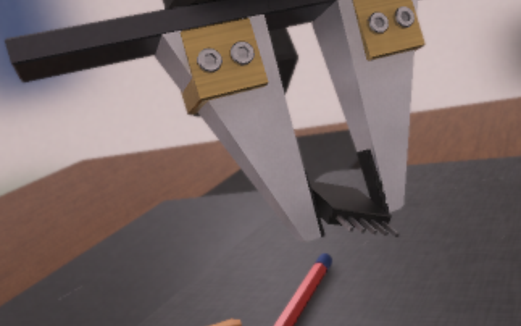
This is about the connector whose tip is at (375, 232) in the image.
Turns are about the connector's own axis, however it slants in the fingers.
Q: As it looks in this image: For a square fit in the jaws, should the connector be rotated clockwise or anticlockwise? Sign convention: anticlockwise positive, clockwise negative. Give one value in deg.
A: 27
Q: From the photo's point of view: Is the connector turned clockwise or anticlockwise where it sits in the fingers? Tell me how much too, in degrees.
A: clockwise, 27°
